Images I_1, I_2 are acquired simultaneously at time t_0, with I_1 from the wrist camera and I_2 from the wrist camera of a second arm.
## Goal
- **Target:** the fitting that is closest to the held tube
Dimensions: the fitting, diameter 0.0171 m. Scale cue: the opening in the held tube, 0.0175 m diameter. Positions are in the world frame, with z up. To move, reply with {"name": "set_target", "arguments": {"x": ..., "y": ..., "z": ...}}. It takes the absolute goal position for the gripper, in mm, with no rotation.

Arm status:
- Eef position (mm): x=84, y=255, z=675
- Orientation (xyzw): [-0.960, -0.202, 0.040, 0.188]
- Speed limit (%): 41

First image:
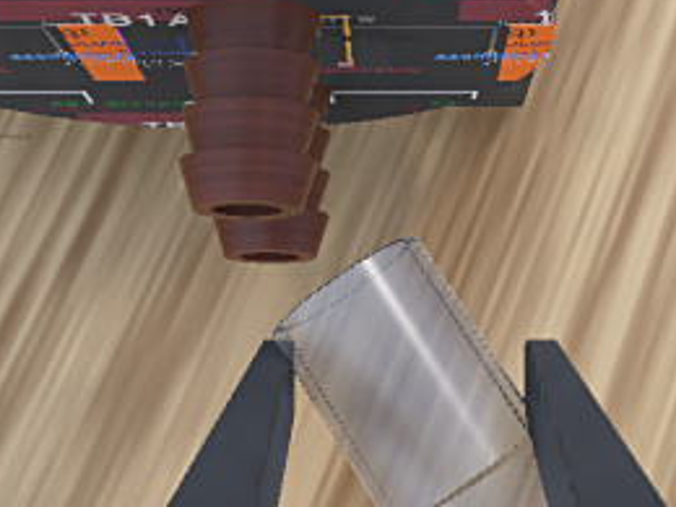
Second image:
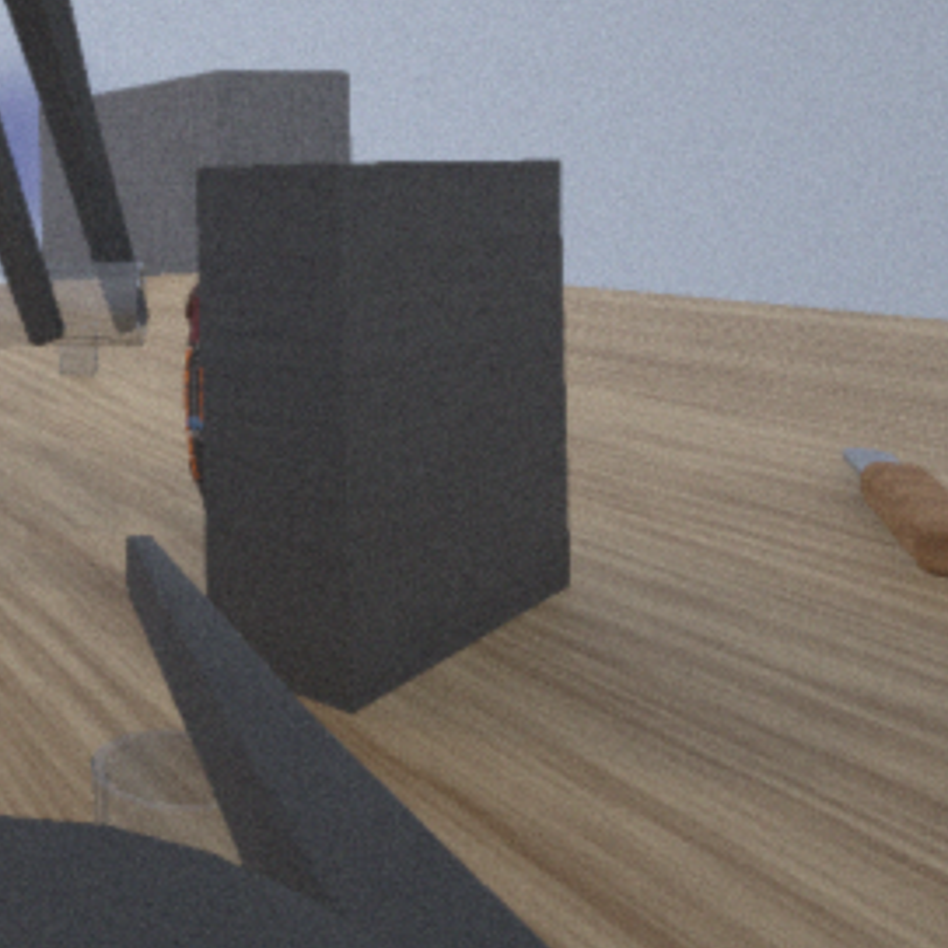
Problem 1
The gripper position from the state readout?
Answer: x=84, y=255, z=675
